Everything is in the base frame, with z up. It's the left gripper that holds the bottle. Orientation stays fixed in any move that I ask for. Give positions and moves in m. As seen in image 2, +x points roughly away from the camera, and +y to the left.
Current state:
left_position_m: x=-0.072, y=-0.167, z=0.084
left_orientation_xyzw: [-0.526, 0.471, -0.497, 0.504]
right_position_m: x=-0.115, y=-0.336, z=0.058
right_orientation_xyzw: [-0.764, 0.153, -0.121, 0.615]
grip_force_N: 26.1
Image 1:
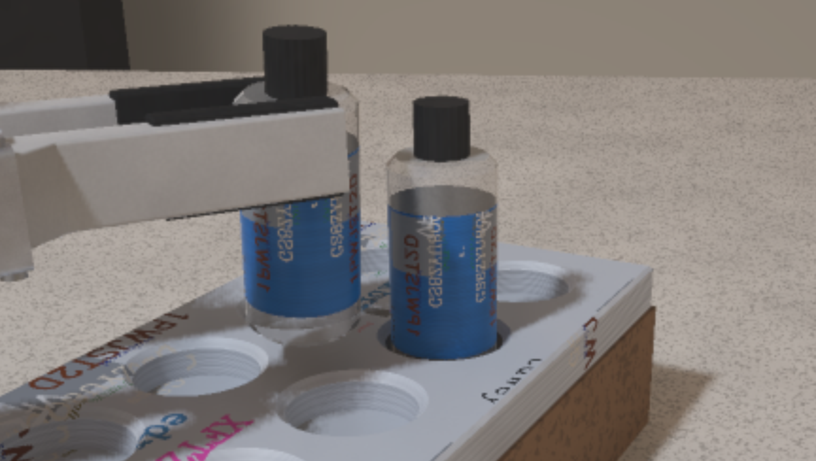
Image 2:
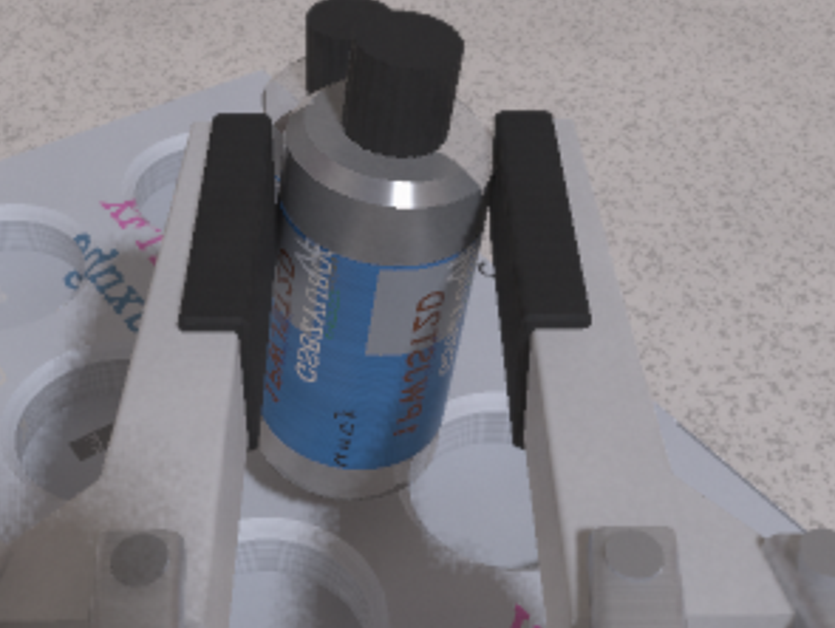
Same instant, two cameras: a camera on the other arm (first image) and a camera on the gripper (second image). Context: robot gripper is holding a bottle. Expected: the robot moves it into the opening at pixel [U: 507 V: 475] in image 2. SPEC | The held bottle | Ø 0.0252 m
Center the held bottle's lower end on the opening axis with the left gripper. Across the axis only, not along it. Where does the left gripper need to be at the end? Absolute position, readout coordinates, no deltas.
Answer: x=-0.069, y=-0.190, z=0.084
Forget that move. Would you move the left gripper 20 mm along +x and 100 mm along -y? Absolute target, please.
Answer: x=-0.052, y=-0.267, z=0.084
